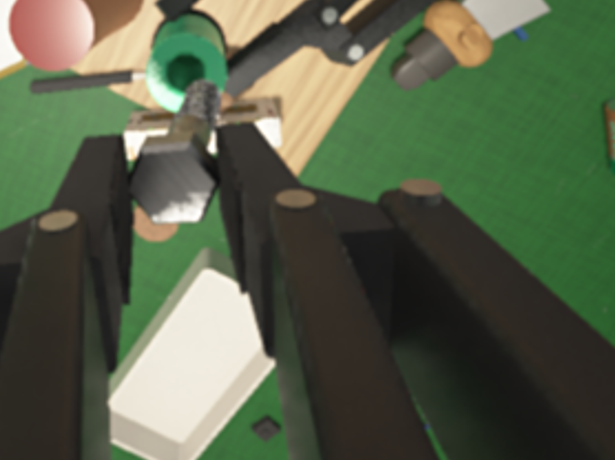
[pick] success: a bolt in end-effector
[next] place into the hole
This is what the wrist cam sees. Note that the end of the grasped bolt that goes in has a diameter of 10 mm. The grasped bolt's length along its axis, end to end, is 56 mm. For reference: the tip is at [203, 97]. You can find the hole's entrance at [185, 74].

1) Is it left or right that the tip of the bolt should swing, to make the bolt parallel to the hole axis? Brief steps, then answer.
Tip at [203, 97]
50 mm back along its center line: [175, 172]
If it were straight, that would be at [204, 172]
The difference has a component of 28.9 px left
At about 5.36 px/mm, that's 28.9 / 5.36 = 5.4 mm
Its back end leans asin(5.4 / 50) = 6° that way, so its tip points right
So: left
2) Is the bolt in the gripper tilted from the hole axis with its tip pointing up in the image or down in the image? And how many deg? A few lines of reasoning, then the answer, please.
Tip at [203, 97]
50 mm back along its center line: [175, 172]
If it were straight, that would be at [204, 172]
The difference has a component of 1.4 px down in the image
At about 4.9 px/mm, that's 1.4 / 4.9 = 0.3 mm
Its back end leans asin(0.3 / 50) = 0° that way
So: 0°
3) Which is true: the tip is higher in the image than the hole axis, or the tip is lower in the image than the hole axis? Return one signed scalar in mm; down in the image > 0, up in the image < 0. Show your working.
Tip at [203, 97], hole at [185, 74]
Gap along the axis ≈ 11.4 mm
Pushed straight in, it lands at [203, 86]
Its miss has a component of 11.2 px down in the image
Scale that way ≈ 3.4 px/mm
Offset = 11.2 / 3.4 = 3.3 mm
So: 3.3
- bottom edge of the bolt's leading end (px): [203, 114]
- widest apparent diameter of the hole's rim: 41 px
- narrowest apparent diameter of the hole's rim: 39 px
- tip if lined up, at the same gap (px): [184, 84]
